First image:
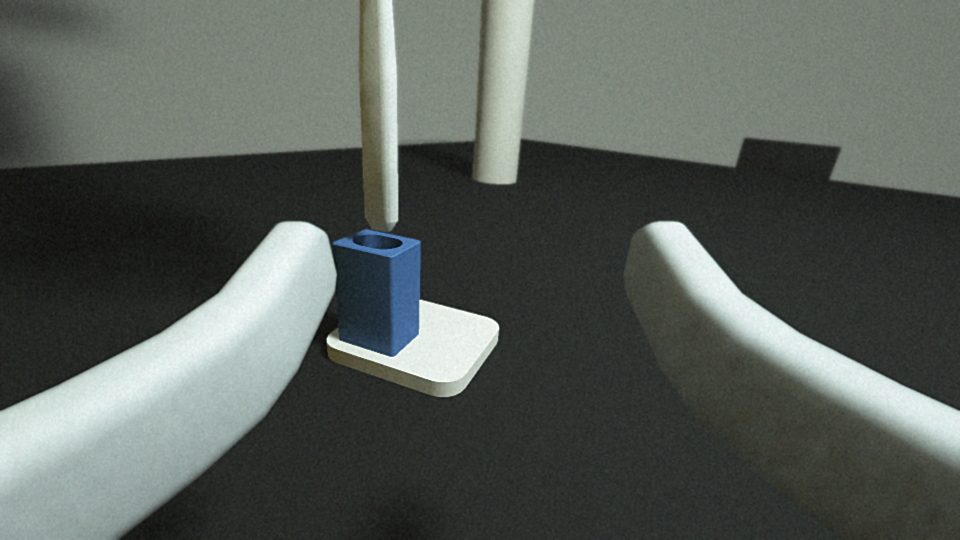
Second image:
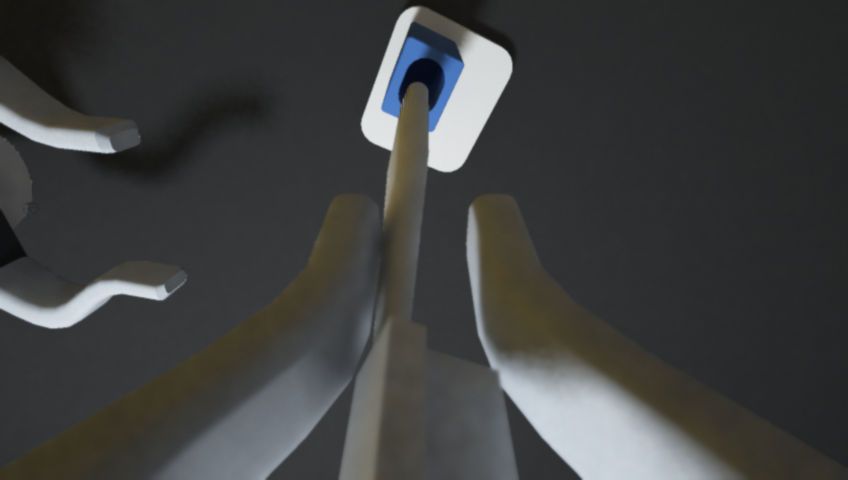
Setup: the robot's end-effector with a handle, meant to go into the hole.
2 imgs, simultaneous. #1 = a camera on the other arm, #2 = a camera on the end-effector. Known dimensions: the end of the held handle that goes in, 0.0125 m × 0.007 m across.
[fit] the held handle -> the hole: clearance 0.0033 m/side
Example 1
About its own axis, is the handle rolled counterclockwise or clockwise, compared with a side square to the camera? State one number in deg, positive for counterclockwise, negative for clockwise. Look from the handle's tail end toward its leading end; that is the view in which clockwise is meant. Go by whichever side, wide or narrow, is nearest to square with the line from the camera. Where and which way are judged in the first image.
-35

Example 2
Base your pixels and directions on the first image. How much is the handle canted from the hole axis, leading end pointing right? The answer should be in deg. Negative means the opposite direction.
0

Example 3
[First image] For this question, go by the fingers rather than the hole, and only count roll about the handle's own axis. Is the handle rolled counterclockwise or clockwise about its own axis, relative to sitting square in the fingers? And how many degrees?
Clockwise, 24°

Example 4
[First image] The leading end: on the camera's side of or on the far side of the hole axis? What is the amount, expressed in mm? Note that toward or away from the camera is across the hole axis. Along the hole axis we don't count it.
Camera's side, 2.6 mm

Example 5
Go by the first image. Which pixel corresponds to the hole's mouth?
(377, 241)

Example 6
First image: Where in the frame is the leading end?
(381, 229)

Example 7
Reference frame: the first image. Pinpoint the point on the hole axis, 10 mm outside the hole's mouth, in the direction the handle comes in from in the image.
(377, 215)

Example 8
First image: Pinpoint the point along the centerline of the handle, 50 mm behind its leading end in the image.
(377, 76)

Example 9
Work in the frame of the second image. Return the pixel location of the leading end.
(414, 98)

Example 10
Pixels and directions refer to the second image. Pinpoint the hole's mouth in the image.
(421, 87)

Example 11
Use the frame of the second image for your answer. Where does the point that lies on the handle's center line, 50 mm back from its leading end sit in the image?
(408, 159)

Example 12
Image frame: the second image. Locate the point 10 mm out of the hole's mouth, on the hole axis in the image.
(421, 95)

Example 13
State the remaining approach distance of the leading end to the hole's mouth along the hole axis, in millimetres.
5.6 mm

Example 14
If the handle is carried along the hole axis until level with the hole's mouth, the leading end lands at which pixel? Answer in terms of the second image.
(414, 93)

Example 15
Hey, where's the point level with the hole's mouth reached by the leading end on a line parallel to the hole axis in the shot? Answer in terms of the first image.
(382, 244)
